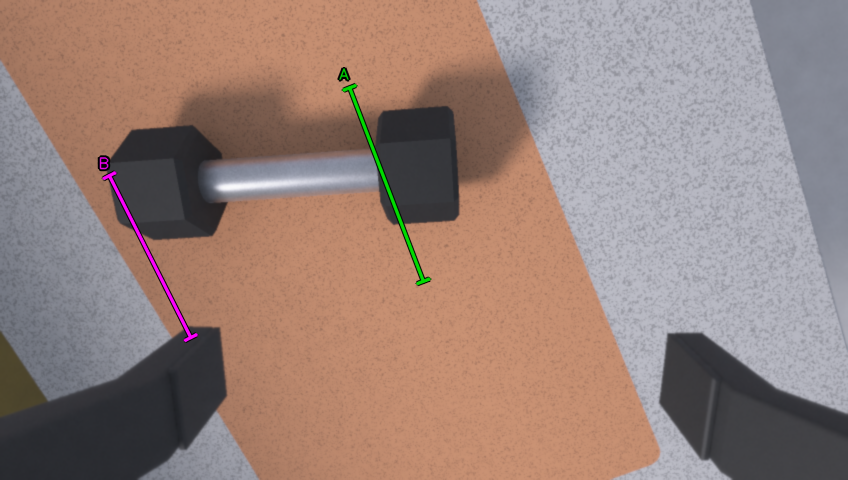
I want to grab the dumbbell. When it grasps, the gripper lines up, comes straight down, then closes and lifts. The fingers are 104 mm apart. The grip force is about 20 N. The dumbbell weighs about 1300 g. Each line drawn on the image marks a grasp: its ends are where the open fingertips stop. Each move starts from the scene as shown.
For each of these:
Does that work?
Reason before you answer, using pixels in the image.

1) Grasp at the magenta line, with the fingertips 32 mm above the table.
Open fingertips: (109, 175) and (190, 337)
Way in: clear.
The fingers overlap it by 23 mm from their tips.
They meet a corner or a slope.
That's too steep for friction to hold.
Answer: No

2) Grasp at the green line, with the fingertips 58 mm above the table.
Open fingertips: (349, 87) and (423, 281)
Way in: clear.
Between the pads: nothing. They close 3 mm short of it.
Answer: No
